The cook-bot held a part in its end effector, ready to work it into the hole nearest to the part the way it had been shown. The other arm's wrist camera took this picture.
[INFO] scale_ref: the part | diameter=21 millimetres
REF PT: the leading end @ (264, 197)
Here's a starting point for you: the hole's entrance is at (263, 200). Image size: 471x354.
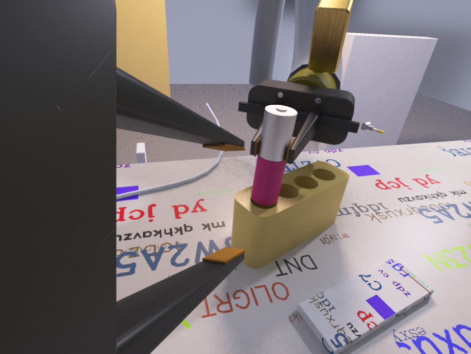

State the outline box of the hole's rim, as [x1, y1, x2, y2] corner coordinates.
[250, 192, 277, 208]
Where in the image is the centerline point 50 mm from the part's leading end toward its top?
(275, 138)
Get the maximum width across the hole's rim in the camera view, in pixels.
27 px
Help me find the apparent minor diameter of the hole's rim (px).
16 px
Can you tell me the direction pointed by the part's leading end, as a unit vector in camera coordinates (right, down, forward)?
[-0.10, 0.84, 0.53]
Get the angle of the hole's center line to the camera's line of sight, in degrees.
54°
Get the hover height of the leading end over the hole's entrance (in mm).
2.9 mm
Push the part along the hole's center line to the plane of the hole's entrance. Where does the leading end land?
(263, 200)
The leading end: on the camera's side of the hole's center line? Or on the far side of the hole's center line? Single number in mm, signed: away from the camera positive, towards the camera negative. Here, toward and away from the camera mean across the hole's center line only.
0.0
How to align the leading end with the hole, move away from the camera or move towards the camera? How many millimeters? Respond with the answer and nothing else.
0.0 mm
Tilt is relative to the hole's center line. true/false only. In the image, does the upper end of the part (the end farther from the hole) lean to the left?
false
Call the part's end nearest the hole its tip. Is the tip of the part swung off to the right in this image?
No.
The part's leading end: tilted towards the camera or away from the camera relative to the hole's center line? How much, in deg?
0°
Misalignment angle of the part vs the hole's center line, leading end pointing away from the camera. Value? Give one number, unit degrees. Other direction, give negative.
0
